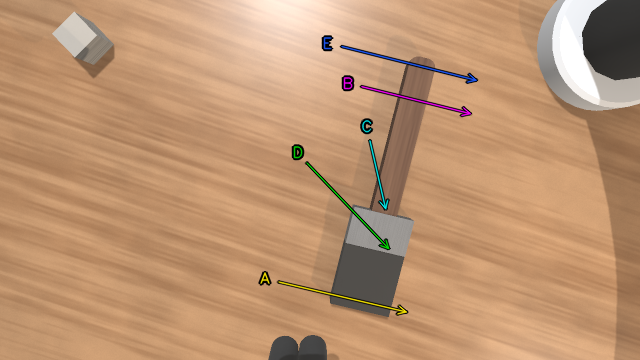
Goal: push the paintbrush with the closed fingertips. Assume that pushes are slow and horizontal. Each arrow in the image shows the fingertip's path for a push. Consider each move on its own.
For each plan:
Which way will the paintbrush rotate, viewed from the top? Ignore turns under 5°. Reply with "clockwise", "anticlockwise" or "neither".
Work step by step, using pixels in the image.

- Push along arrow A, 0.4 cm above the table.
Center of mass: (383, 209)
Path: (278, 281) to (406, 311)
Looking along the push, its line passes 6.9 cm right of the center of mass.
Pushing on the right turns it counterclockwise.
Answer: anticlockwise

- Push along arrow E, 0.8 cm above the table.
Center of mass: (383, 209)
Path: (341, 46) to (475, 80)
Looking along the push, its line passes 10.2 cm left of the center of mass.
Pushing on the left turns it clockwise.
Answer: clockwise
